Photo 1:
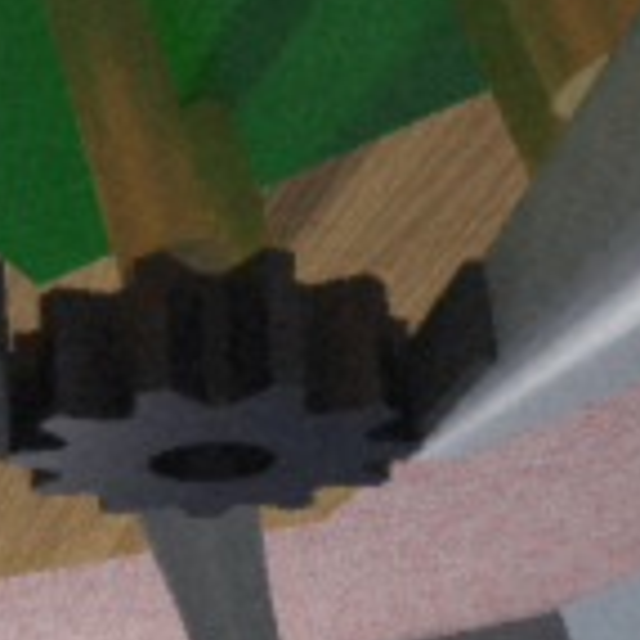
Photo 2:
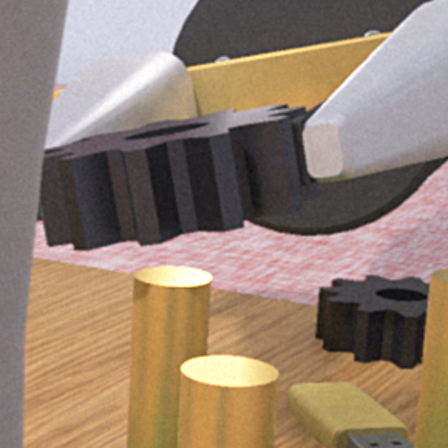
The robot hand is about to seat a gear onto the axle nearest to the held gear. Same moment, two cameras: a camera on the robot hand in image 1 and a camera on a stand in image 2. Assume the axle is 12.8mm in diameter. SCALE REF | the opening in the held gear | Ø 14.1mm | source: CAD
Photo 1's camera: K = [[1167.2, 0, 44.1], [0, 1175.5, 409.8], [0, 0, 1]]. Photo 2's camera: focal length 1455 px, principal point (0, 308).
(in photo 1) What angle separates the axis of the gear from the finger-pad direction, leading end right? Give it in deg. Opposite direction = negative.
0
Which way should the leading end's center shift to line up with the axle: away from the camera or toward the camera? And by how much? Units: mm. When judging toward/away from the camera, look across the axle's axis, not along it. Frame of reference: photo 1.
toward, 0.5 mm
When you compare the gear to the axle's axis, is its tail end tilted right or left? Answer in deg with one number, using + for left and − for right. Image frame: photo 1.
12
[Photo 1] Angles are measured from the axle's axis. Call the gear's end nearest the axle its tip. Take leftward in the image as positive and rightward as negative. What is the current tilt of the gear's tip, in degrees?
-12°
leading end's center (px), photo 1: (205, 342)
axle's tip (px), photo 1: (173, 268)
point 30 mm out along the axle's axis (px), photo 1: (246, 510)
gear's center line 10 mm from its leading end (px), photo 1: (209, 425)
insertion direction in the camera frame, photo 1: [-0.22, -0.91, 0.36]
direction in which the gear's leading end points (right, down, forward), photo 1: [0.00, -0.93, 0.36]
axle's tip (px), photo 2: (172, 276)
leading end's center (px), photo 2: (181, 218)
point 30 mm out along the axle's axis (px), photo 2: (181, 94)
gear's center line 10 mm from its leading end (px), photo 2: (170, 158)
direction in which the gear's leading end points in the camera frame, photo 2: [0.19, 0.96, 0.18]
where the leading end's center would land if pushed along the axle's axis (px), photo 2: (178, 277)
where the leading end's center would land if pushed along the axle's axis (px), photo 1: (182, 267)
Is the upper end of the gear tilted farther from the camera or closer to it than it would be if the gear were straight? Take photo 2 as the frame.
farther
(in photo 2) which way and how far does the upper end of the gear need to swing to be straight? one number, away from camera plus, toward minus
-3°
